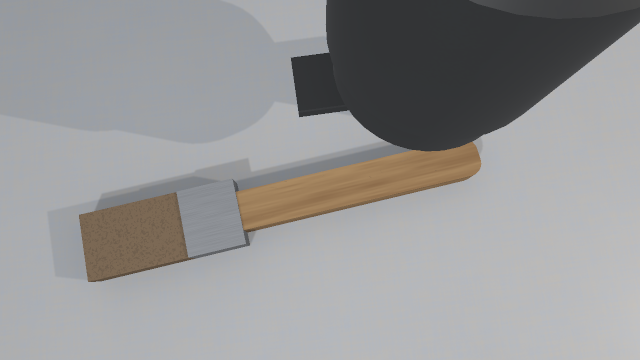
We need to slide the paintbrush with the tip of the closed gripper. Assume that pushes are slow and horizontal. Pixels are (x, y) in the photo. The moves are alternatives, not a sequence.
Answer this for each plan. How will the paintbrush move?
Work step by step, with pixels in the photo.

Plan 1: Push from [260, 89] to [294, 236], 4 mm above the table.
Center of mass: [262, 207]
Looking along the push, its line passes 11 mm left of the center of mass.
Pushing on the left turns it clockwise.
Answer: It slides, and turns clockwise by about 20° (seen from above).

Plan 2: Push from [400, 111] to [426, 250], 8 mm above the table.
Center of mass: [262, 207]
Looking along the push, its line passes 72 mm left of the center of mass.
Pushing on the left turns it clockwise.
Answer: It slides, and turns clockwise by about 25° (seen from above).
